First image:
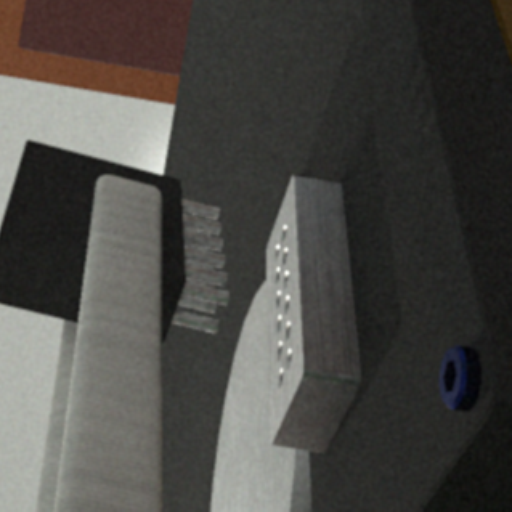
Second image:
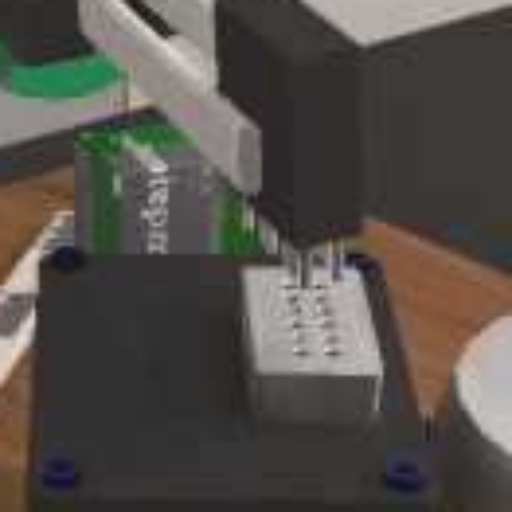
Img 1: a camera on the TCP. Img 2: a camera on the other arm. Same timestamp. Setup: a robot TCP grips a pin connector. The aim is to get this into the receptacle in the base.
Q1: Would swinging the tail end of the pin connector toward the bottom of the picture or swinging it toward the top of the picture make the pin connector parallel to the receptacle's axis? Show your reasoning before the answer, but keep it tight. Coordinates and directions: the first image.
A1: Leading end at (217, 266)
30 mm back along its center line: (33, 219)
If it were straight, that would be at (30, 236)
The difference has a component of 16.3 px toward the top of the picture
At about 6.45 px/mm, that's 16.3 / 6.45 = 2.5 mm
Its tail end leans asin(2.5 / 30) = 5° that way, so its leading end points toward the bottom of the picture
Answer: Down

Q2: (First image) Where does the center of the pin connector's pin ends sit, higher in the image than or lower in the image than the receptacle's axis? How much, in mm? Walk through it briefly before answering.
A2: Leading end at (217, 266), receptacle at (282, 302)
Gap along the axis ≈ 11.5 mm
Pushed straight in, it lands at (288, 278)
Its miss has a component of 25.2 px toward the top of the picture
Scale that way ≈ 6.31 px/mm
Offset = 25.2 / 6.31 = 4.0 mm
Answer: 4.0 mm higher

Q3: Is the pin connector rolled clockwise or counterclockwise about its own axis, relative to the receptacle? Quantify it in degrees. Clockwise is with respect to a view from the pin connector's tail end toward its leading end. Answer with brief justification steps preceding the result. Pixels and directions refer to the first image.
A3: Across its leading end, its midline runs from (210, 284) to (224, 247)
Matched to the receptacle, that would run from (210, 280) to (224, 252)
So it's rolled about 18° counterclockwise
Answer: 18° counterclockwise

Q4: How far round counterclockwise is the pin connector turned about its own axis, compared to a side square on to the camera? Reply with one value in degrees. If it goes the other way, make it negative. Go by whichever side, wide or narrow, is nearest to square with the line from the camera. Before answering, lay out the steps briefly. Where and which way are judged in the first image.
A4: Across its leading end, its midline runs from (210, 284) to (224, 247)
Square to the camera, that would run from (212, 288) to (222, 244)
So it's rolled about 30° clockwise
Answer: -30

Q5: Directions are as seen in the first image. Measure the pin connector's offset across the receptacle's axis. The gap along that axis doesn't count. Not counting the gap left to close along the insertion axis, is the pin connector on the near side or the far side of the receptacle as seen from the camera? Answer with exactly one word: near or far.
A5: near

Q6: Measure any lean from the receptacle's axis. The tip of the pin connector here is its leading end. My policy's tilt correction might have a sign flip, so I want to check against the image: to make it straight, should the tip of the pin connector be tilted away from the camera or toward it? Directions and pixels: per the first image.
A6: The tip should be tilted toward the camera.

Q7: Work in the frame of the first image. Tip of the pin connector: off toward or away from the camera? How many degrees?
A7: Away, 4°
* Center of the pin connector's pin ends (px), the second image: (292, 252)
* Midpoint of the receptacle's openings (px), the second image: (310, 318)
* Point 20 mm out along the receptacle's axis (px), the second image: (321, 194)
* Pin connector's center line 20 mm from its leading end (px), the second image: (287, 122)
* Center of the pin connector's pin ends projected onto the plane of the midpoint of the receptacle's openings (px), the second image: (286, 322)
